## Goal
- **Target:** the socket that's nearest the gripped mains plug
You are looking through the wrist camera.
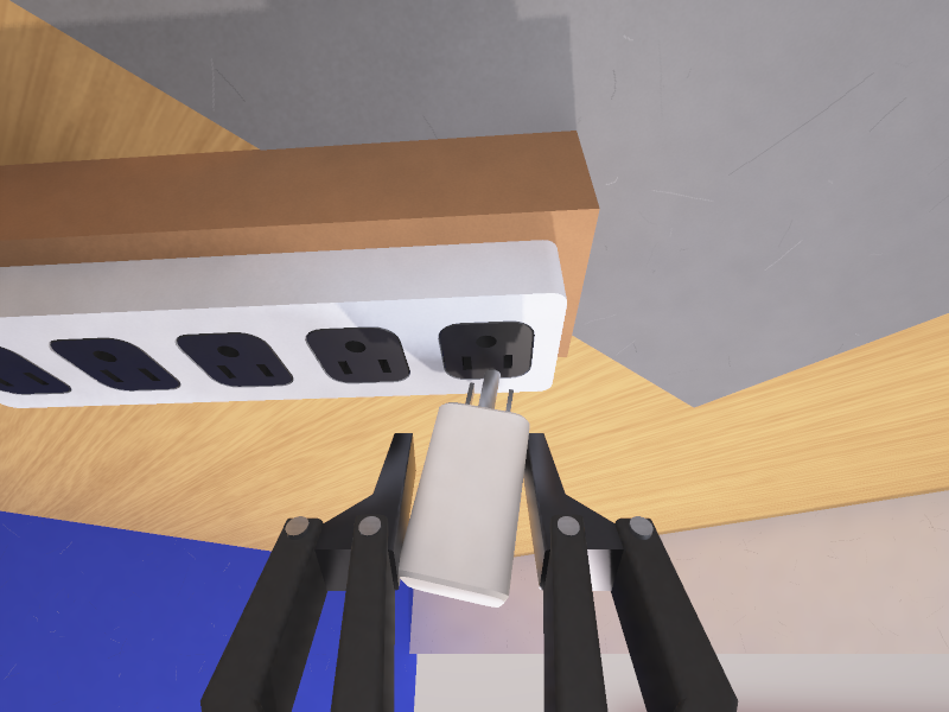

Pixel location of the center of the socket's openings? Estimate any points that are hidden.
(486, 353)

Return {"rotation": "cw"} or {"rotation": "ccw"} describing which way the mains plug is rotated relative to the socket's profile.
{"rotation": "cw"}

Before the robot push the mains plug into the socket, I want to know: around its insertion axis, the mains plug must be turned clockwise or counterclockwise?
Counterclockwise

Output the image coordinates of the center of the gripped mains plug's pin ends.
(492, 382)

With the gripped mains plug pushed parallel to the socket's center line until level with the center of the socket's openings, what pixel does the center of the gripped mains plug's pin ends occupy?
(491, 371)

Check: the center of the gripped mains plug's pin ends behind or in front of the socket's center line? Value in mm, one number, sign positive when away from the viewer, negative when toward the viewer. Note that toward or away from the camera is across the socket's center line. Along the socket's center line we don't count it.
10.3

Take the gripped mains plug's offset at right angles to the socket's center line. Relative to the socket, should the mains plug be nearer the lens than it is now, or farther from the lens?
Nearer

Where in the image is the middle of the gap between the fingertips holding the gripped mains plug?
(469, 452)

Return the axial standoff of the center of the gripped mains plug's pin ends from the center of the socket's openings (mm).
4.0 mm

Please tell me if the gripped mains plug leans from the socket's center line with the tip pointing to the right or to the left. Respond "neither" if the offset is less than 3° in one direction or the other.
Right

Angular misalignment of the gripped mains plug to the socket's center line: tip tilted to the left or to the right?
Right
